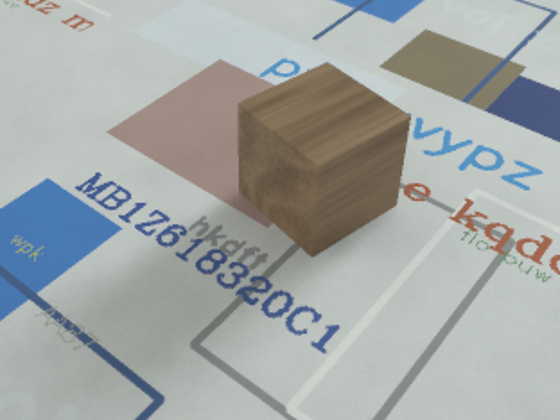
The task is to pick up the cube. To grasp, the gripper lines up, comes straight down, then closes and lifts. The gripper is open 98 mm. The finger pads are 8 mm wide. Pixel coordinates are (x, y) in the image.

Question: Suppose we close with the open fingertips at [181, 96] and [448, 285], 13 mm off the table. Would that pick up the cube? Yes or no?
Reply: Yes
